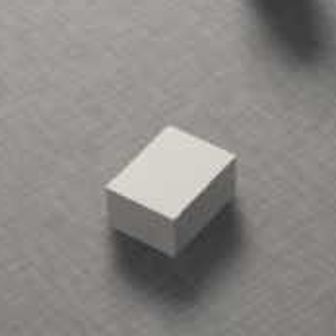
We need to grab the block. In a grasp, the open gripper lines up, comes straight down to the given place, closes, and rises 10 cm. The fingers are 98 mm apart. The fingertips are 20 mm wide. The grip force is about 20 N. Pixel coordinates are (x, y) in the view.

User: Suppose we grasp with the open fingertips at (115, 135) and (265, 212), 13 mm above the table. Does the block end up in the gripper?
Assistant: Yes.
